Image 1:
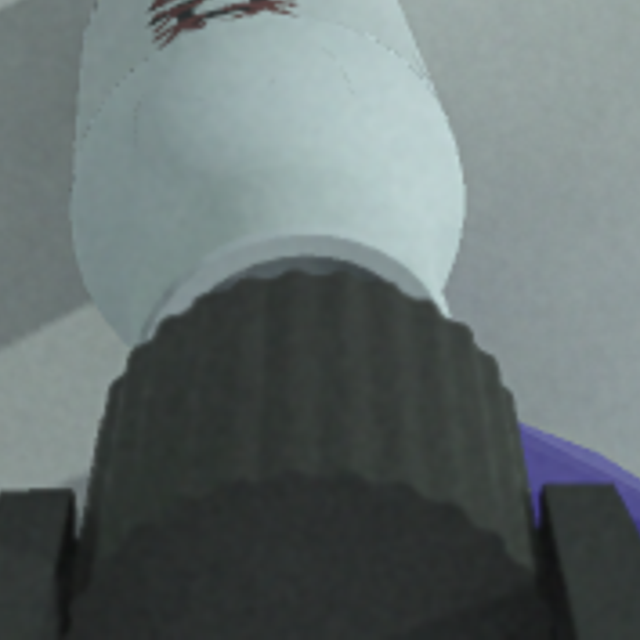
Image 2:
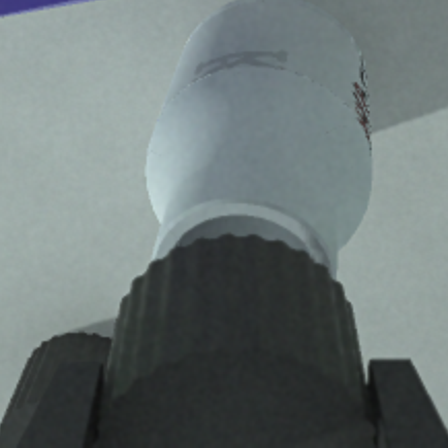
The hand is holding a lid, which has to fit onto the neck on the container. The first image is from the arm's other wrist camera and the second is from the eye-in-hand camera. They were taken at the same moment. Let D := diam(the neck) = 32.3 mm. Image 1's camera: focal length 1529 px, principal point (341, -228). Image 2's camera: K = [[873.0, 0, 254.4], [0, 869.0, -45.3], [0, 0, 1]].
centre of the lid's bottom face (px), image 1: (309, 448)
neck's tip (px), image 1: (297, 373)
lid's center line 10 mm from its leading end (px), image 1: (309, 534)
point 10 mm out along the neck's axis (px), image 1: (308, 442)
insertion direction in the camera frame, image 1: [-0.13, -0.26, 0.96]
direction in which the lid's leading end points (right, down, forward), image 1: [-0.02, -0.31, 0.95]
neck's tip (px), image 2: (242, 278)
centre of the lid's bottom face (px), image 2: (235, 335)
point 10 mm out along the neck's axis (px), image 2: (236, 321)
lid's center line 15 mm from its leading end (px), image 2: (235, 411)
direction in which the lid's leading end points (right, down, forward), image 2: [-0.02, -0.31, 0.95]
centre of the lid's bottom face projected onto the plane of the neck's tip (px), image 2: (243, 283)
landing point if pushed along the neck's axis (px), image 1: (296, 365)

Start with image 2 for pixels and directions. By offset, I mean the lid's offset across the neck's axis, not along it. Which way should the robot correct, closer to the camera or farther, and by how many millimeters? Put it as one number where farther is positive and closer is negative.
-0.9 mm

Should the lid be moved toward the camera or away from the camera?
toward the camera

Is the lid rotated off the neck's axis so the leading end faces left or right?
left

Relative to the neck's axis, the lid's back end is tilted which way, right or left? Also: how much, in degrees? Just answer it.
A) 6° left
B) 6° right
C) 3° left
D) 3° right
B

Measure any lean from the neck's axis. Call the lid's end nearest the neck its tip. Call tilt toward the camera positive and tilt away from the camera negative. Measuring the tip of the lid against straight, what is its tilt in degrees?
-3°
